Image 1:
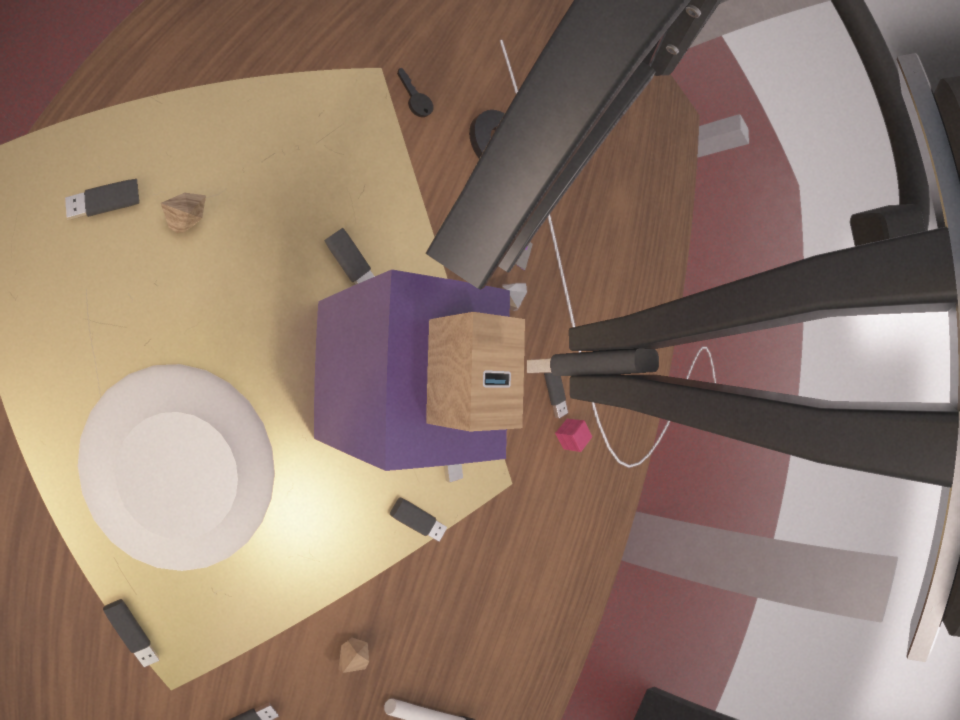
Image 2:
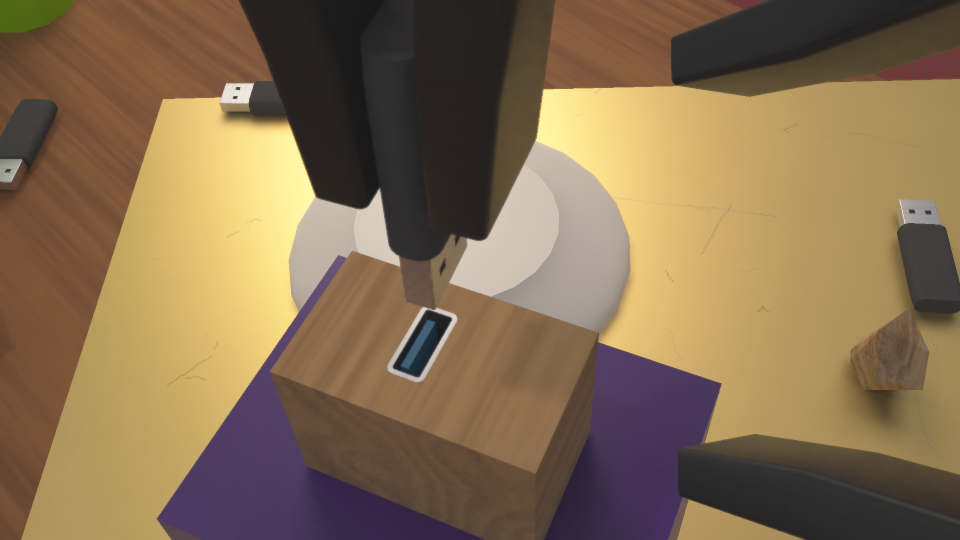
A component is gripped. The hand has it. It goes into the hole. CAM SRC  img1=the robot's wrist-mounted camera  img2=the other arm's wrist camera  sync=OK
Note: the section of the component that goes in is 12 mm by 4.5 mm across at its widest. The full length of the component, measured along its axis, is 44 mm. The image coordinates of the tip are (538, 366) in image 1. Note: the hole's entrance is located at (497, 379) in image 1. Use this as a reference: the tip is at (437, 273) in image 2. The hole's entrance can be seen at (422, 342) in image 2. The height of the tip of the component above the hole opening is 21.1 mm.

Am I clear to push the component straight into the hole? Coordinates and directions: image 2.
No. Roll the component 3° clockwise, as seen from its tail end. Shift the component 3 mm left and 4 mm farther from the camera. Then push it straight in.

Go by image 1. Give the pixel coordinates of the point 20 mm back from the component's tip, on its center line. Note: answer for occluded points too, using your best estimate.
(583, 364)

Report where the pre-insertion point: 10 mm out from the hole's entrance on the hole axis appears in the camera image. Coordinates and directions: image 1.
(514, 379)

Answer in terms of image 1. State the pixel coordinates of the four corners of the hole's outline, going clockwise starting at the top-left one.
(484, 372), (509, 373), (509, 385), (484, 385)

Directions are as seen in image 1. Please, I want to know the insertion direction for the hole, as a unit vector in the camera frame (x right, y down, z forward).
[-0.61, 0.01, 0.79]

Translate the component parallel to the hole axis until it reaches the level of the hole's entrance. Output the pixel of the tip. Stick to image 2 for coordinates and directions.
(447, 358)

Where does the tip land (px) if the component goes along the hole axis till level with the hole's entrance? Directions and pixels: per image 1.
(499, 366)

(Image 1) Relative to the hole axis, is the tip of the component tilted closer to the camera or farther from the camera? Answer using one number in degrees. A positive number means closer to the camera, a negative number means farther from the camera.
1

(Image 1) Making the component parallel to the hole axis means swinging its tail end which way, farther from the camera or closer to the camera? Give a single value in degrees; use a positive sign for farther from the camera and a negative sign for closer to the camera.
-1
